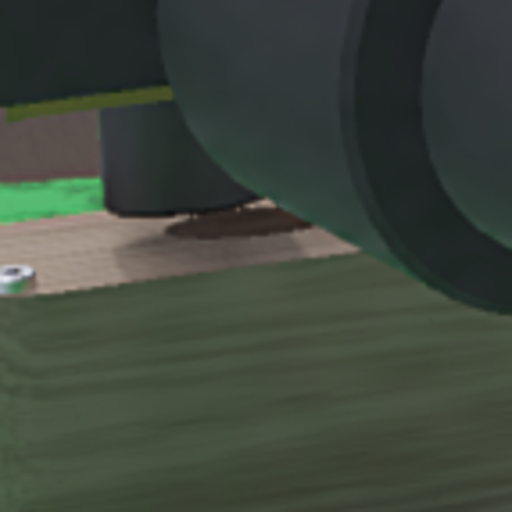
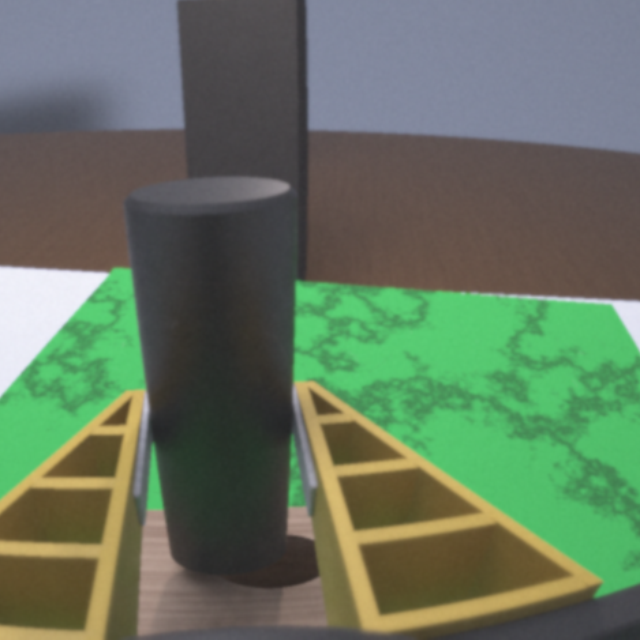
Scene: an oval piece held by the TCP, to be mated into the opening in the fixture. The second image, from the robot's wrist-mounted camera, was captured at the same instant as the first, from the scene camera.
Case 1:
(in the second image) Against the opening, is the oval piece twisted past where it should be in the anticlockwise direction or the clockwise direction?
anticlockwise
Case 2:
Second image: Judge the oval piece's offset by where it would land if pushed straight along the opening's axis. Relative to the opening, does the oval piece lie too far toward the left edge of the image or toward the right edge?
It lies too far toward the left edge.
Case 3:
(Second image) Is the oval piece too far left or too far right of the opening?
left
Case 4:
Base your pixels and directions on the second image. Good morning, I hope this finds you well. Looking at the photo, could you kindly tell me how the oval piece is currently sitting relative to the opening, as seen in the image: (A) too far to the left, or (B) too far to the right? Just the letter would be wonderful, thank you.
A
